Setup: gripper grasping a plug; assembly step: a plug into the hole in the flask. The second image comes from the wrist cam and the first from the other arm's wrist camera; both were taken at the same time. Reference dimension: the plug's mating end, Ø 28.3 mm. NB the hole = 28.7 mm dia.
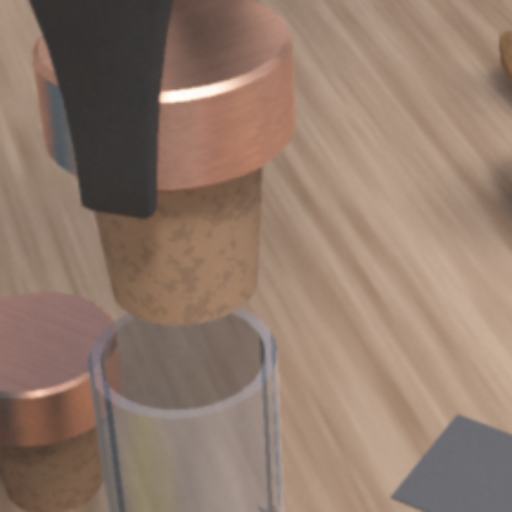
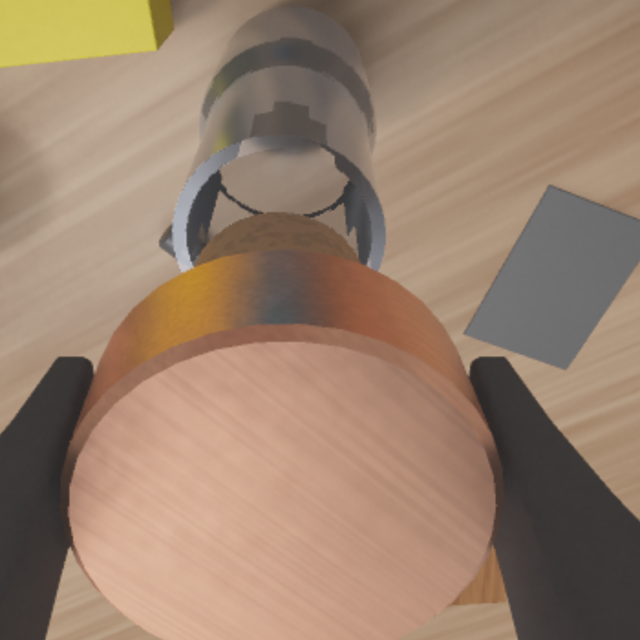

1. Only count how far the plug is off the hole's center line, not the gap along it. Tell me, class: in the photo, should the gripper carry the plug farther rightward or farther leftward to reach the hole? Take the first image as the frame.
It should carry it farther leftward.

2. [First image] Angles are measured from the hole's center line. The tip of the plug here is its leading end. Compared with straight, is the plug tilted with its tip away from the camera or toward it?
It's tilted with its tip toward the camera.
